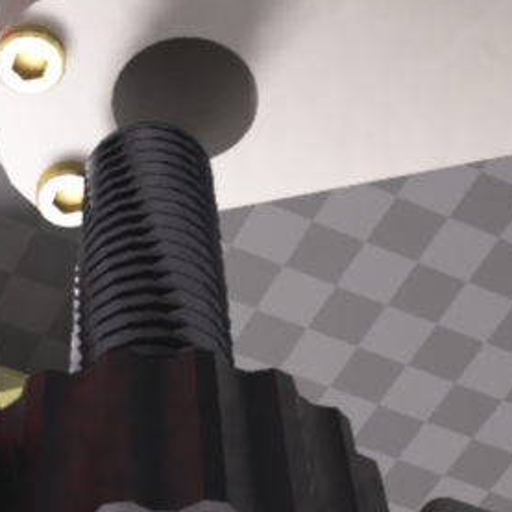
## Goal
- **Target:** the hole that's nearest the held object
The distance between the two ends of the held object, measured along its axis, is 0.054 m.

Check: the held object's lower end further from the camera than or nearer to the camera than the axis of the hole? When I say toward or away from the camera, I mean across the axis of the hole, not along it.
Further

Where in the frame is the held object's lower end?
(148, 176)

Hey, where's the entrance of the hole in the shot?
(185, 101)

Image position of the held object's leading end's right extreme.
(212, 172)

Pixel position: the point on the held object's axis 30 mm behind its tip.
(153, 403)

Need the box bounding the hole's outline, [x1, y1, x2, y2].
[111, 36, 258, 163]

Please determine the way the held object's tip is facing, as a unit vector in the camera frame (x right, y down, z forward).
[-0.05, -0.44, 0.90]

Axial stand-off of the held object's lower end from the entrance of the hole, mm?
5 mm

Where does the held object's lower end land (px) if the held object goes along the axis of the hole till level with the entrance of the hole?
(147, 148)

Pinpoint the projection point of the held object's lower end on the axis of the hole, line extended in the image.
(187, 128)

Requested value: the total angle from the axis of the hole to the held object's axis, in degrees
2°
